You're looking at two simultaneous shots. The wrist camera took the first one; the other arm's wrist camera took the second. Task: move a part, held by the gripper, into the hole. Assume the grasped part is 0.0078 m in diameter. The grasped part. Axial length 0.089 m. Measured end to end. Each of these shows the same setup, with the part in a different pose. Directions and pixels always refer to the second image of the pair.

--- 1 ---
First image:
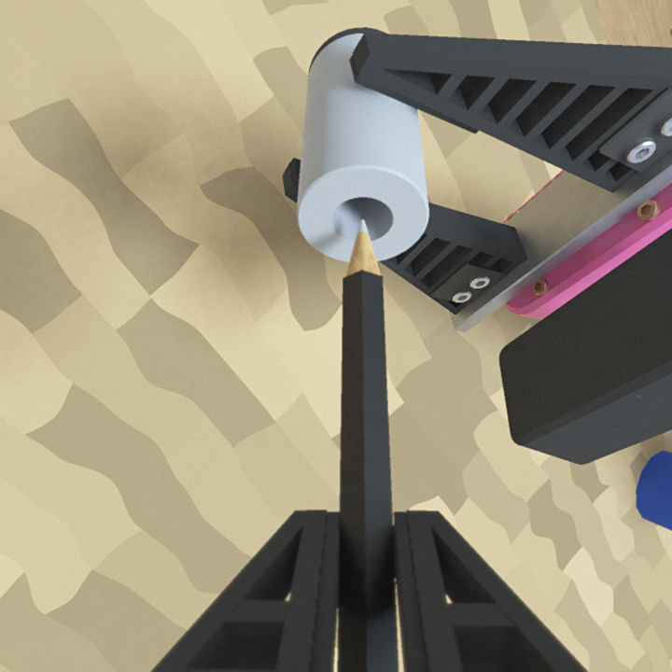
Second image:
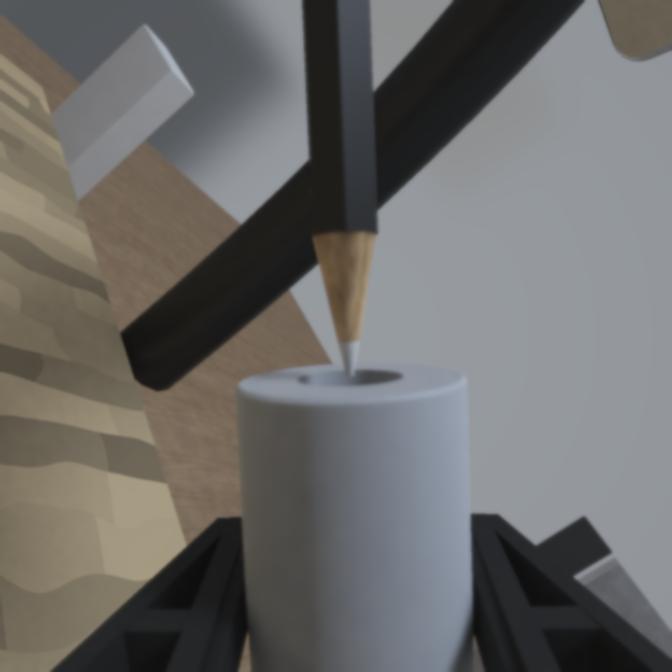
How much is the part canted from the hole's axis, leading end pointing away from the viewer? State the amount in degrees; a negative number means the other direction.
0
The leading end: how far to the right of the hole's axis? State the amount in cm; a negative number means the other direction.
0.00
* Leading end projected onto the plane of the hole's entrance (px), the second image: [349, 377]
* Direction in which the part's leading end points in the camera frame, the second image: [0.04, 1.00, 0.07]

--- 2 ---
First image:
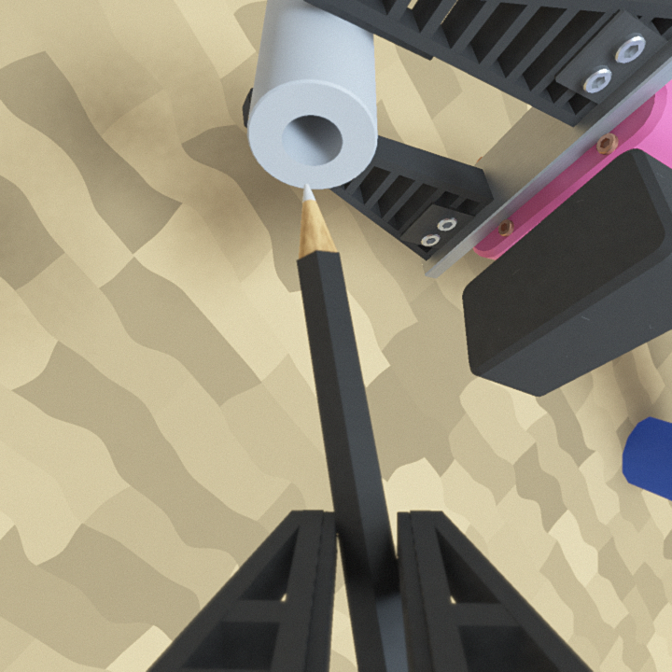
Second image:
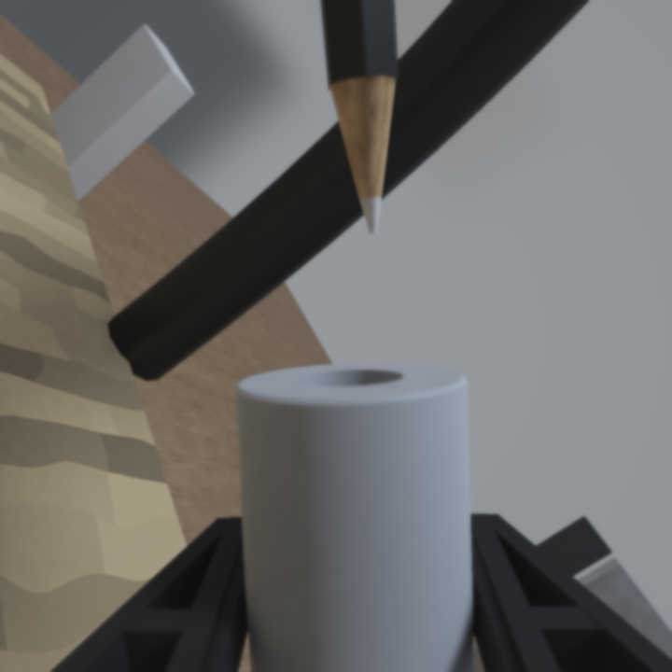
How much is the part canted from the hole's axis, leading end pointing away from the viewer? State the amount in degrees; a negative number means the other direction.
13
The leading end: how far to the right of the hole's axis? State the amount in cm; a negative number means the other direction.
0.31
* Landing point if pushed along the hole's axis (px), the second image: [377, 373]
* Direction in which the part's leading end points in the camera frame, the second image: [0.09, 0.95, 0.29]
